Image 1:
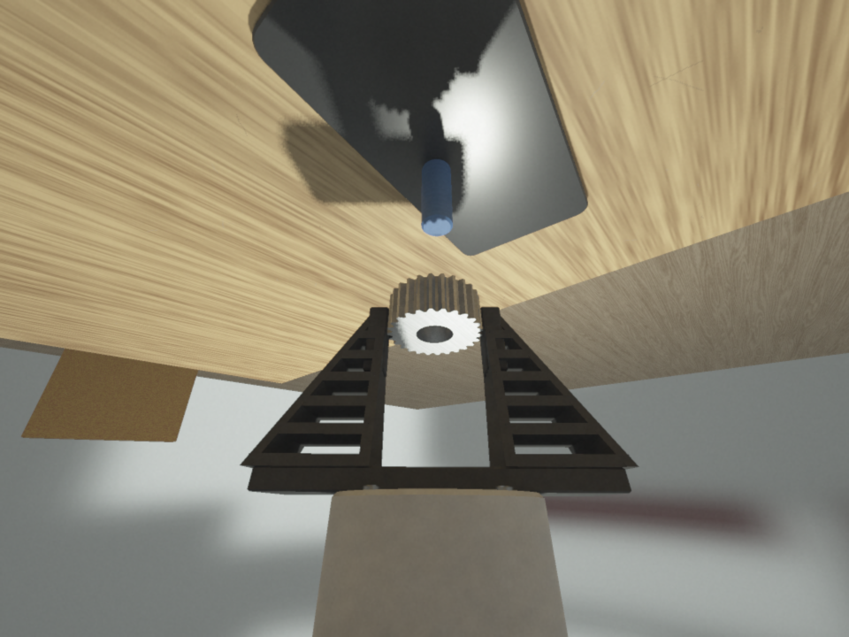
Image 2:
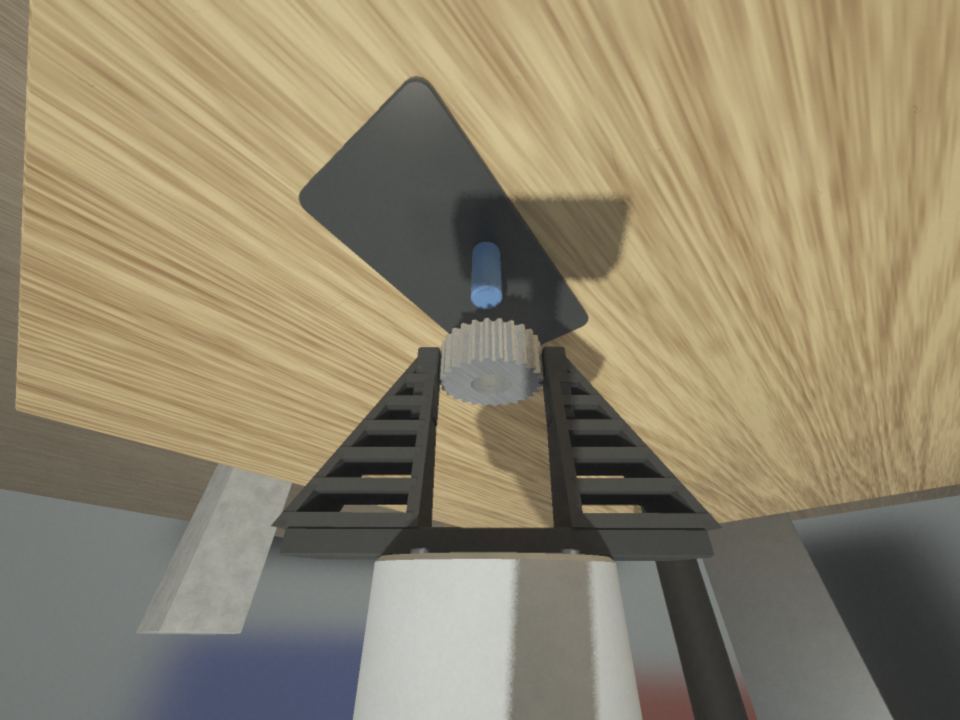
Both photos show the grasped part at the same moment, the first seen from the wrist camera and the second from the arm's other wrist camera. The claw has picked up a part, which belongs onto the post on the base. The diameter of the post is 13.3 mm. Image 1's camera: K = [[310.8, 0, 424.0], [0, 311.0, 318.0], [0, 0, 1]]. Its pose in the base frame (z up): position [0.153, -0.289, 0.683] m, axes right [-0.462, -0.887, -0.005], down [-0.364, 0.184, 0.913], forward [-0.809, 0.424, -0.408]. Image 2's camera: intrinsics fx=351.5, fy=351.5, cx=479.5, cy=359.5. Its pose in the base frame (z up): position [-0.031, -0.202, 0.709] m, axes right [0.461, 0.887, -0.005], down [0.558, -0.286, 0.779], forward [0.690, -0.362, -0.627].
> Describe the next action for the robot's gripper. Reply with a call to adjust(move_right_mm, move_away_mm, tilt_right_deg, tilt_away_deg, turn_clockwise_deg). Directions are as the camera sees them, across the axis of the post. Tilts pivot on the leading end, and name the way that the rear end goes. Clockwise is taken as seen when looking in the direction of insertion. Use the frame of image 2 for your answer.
adjust(-1.4, 5.1, 0, -7, 0)
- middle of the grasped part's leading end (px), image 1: (434, 301)
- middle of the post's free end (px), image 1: (437, 227)
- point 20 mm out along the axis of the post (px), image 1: (437, 268)
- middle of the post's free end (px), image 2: (486, 298)
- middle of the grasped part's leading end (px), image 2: (490, 348)
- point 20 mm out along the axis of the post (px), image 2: (486, 333)
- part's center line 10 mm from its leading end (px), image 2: (491, 372)
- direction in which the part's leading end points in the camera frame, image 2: [0.00, -0.85, 0.52]
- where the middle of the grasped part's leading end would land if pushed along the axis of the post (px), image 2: (489, 289)
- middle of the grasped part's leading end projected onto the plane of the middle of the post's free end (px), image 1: (433, 235)
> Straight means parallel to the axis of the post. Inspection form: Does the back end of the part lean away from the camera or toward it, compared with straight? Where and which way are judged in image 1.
The back end leans 7.3° toward the camera.
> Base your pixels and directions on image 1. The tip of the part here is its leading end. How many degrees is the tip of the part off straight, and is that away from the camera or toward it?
7.3°, away from the camera
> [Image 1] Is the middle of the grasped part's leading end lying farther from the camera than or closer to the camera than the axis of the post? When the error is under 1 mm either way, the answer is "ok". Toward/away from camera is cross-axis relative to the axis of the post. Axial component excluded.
farther
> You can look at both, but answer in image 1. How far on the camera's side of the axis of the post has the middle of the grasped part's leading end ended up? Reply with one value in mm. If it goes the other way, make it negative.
-5.1
